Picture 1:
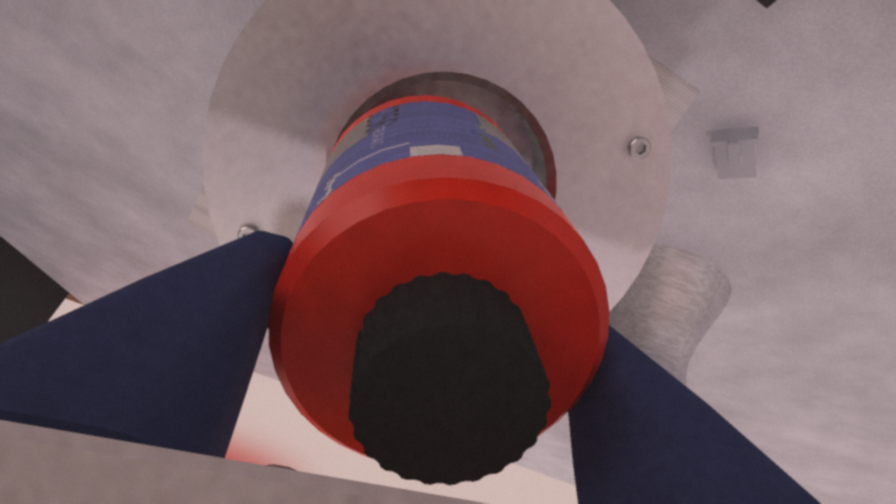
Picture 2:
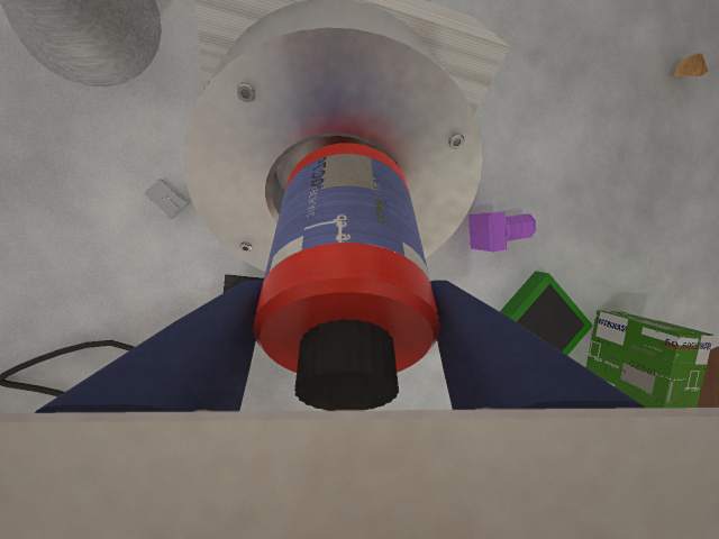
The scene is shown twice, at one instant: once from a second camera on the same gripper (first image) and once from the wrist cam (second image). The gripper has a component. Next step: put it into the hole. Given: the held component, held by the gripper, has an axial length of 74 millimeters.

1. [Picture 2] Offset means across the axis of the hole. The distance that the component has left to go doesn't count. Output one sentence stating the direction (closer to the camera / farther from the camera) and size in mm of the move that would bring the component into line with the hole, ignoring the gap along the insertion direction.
Move it 1.6 mm farther from the camera.

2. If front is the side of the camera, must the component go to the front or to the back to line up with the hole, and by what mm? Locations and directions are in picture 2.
To the back, 1.6 mm.

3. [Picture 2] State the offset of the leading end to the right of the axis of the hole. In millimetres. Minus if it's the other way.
4.2

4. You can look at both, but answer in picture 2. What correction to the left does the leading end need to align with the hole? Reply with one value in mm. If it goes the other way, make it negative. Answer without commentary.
4.2

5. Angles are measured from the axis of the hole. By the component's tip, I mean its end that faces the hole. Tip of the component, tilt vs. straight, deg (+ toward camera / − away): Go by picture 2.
-2°

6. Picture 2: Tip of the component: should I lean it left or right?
Left.

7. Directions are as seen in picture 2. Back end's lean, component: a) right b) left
b

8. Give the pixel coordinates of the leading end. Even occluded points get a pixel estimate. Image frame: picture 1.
[424, 195]

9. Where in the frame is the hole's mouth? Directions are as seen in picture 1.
[443, 191]

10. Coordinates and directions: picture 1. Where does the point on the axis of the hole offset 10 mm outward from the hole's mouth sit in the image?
[444, 203]

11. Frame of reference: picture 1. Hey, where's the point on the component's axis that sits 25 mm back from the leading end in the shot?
[429, 238]

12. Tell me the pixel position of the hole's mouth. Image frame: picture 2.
[336, 200]

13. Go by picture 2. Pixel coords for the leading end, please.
[347, 199]

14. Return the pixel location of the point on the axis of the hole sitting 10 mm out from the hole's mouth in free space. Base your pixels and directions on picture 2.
[337, 217]

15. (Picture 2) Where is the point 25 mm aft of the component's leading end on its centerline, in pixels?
[347, 243]

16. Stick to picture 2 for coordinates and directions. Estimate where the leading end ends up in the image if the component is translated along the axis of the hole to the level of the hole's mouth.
[347, 196]

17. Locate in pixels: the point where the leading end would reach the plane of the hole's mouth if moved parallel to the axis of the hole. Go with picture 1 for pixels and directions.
[424, 193]

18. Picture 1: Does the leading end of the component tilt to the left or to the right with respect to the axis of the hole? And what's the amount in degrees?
2° left

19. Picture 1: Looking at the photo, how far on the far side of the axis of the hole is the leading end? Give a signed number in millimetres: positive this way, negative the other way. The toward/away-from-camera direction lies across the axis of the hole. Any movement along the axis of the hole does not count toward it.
0.2
